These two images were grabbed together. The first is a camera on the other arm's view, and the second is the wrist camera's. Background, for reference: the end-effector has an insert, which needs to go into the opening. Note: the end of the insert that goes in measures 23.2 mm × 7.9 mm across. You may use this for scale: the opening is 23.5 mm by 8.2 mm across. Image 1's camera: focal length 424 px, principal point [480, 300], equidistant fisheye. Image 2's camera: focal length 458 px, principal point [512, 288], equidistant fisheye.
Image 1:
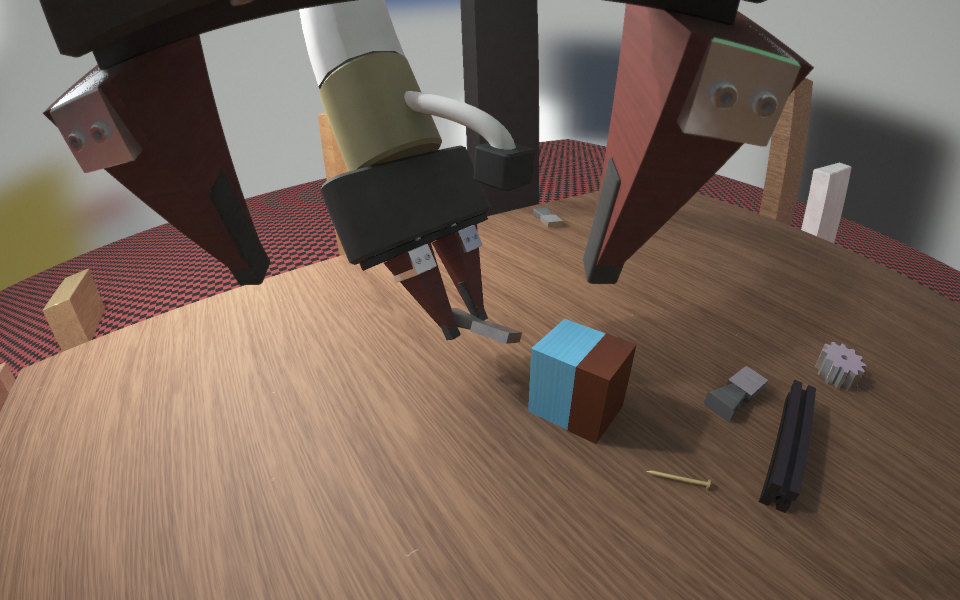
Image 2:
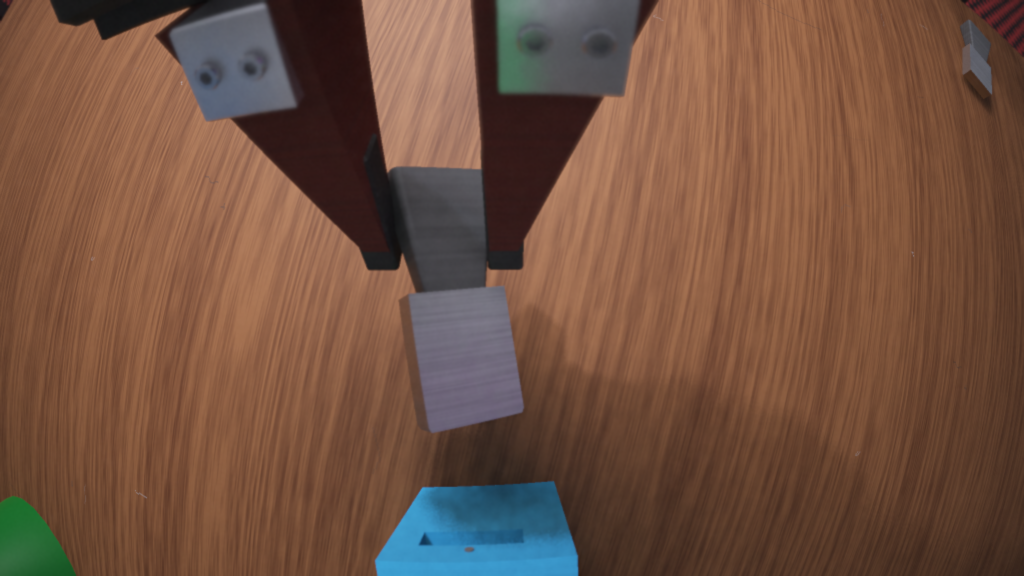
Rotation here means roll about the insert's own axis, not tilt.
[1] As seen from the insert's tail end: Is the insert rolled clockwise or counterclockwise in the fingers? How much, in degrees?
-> counterclockwise, 30 degrees
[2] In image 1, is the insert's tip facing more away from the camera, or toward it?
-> toward
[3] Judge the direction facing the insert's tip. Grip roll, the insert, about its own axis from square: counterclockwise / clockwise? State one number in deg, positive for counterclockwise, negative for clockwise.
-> -30
